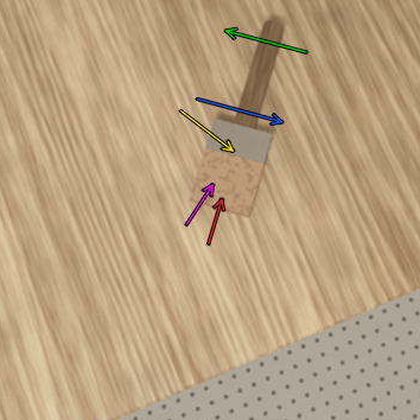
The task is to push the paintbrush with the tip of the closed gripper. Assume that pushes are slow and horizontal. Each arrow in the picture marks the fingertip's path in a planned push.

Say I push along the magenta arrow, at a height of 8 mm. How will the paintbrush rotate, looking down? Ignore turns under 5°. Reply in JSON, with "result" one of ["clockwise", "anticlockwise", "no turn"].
{"result": "no turn"}
